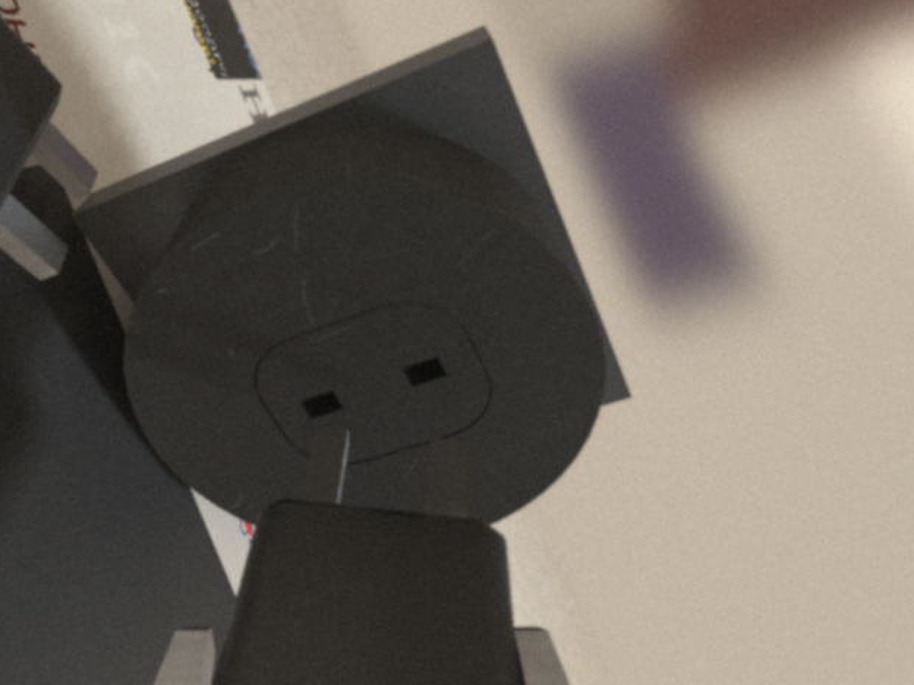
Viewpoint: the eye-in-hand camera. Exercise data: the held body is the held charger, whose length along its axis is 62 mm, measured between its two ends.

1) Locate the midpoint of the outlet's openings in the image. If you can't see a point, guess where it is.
(372, 388)
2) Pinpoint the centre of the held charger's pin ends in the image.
(389, 438)
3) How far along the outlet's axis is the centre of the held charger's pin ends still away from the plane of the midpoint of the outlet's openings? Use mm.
4.8 mm
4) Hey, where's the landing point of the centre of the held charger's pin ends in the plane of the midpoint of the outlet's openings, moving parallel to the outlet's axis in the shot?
(389, 418)
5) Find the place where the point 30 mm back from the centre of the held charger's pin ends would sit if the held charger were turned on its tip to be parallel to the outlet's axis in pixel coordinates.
(390, 606)
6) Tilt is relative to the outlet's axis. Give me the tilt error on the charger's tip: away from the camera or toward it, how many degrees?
Toward the camera, 3°
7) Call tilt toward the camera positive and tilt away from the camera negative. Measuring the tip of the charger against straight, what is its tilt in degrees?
+3°
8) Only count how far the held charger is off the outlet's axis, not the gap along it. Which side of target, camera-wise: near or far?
Far.
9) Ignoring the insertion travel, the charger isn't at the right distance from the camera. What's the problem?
It's too far from the camera.
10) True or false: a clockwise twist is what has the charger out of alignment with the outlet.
True
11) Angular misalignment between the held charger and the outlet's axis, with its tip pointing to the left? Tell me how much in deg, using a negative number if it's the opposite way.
-5
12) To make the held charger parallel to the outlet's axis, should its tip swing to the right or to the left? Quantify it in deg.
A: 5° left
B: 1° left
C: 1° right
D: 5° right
A
